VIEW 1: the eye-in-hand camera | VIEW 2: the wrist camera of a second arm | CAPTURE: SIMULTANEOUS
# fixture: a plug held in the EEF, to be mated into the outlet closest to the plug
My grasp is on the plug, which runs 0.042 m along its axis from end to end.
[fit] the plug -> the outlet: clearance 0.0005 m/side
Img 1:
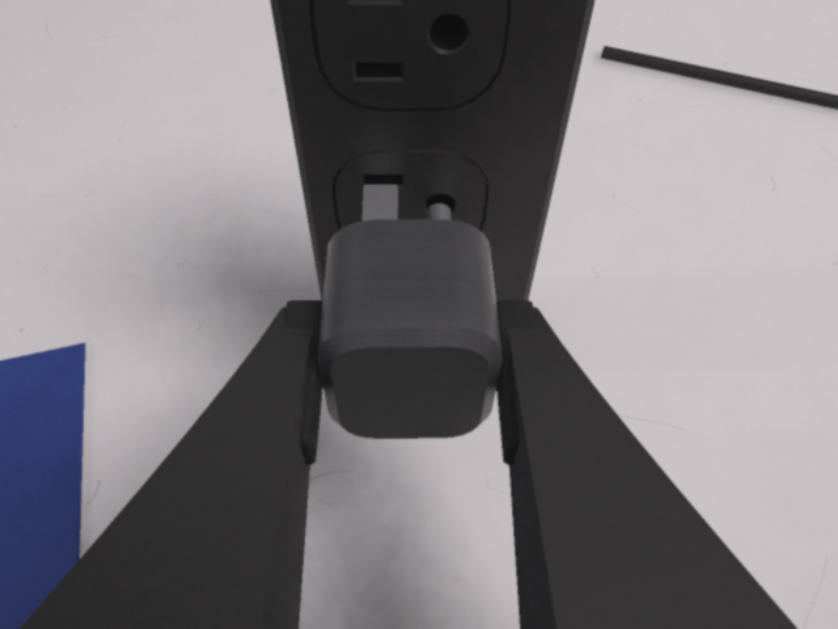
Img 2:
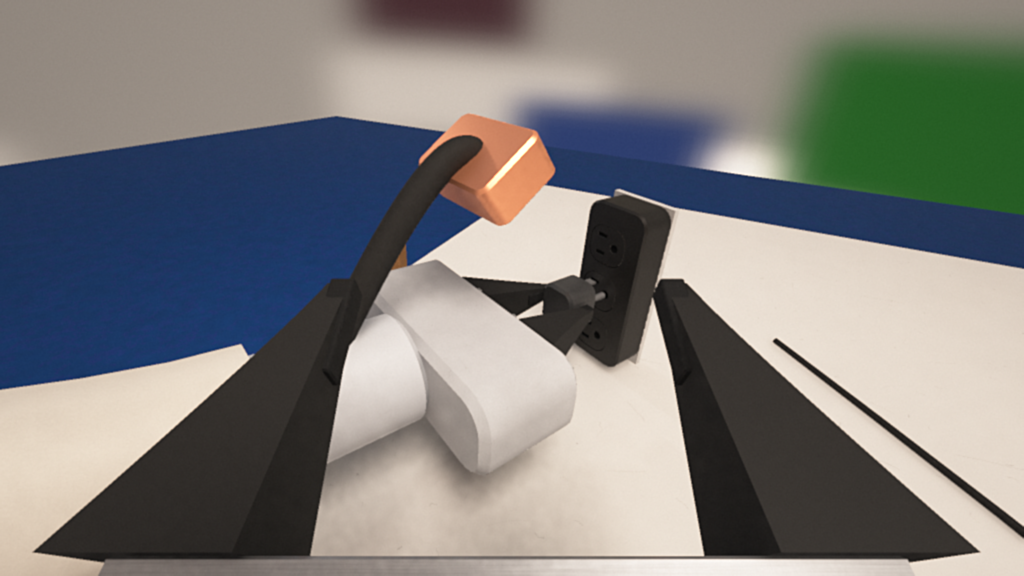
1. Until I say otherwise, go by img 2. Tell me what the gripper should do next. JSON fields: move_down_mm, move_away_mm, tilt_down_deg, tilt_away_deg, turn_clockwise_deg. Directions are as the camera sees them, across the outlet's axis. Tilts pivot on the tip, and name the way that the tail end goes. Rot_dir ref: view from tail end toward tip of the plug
{"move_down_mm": 0.2, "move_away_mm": -0.4, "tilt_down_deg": 0, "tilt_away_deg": 0, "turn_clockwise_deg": 0}
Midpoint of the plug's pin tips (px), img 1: (408, 211)
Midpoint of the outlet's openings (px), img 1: (410, 206)
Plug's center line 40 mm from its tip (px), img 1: (410, 387)
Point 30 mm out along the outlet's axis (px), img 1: (410, 329)
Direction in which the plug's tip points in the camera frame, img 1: [-0.01, -0.79, 0.61]
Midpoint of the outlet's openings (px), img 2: (598, 291)
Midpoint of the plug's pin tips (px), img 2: (596, 291)
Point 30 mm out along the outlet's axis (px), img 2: (569, 303)
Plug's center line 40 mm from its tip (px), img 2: (557, 307)
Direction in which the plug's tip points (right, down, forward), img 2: [0.78, -0.27, 0.56]
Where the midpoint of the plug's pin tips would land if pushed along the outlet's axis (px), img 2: (597, 291)
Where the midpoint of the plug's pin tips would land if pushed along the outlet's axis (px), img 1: (408, 206)
